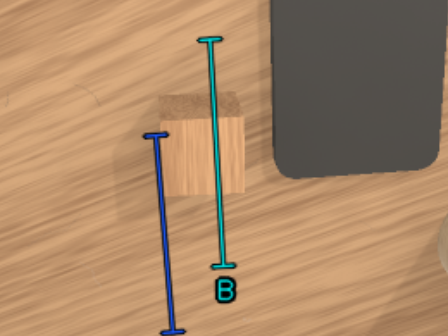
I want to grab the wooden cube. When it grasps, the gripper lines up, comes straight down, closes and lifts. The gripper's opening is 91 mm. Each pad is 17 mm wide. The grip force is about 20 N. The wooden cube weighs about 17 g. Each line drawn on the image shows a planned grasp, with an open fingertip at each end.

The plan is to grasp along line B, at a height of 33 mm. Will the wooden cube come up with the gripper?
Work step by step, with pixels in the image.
Open fingertips: (210, 39) and (223, 266)
Way in: clear.
Between the pads: nothing. They close 2 mm short of it.
Answer: No.
